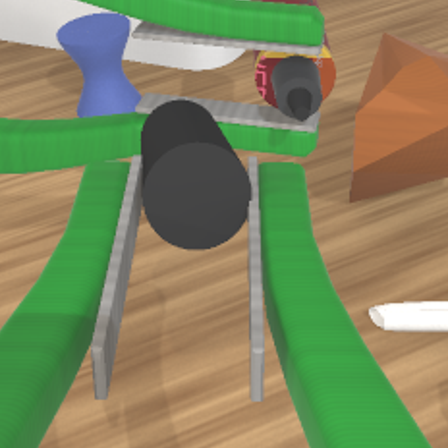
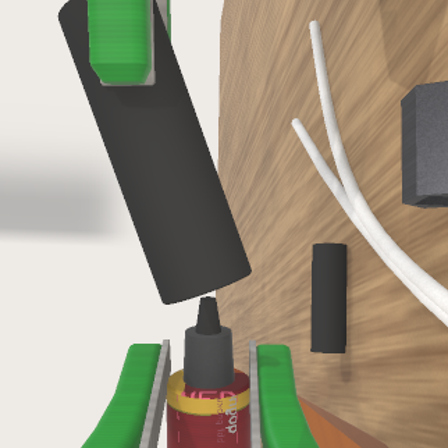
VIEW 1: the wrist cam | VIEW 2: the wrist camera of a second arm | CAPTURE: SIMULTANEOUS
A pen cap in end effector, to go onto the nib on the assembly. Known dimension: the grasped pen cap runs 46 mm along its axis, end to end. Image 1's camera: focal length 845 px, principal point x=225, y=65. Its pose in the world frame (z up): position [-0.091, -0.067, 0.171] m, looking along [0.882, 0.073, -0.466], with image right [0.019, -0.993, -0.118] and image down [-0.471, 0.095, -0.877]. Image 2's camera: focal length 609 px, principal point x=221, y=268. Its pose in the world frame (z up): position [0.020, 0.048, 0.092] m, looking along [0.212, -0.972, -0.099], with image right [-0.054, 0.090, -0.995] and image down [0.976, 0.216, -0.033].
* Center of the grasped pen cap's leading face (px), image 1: x=180, y=138
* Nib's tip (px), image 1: x=301, y=114
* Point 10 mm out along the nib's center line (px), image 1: x=306, y=139
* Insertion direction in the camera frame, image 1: [0.00, -0.42, 0.91]
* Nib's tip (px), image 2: x=208, y=298
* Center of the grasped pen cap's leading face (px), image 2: x=207, y=288
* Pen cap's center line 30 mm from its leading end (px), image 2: x=142, y=106
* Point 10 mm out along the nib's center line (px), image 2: x=207, y=248
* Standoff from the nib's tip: 7.6 mm
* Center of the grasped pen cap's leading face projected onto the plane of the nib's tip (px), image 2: x=208, y=334
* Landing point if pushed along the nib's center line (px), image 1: x=181, y=119
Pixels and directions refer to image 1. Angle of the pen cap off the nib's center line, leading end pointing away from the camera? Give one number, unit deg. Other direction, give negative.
19.6
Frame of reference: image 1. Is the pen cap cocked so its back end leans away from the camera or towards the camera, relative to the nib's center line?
Towards
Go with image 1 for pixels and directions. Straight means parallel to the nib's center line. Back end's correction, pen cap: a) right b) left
b
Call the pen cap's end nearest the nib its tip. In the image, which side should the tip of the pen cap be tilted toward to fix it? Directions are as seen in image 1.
Right
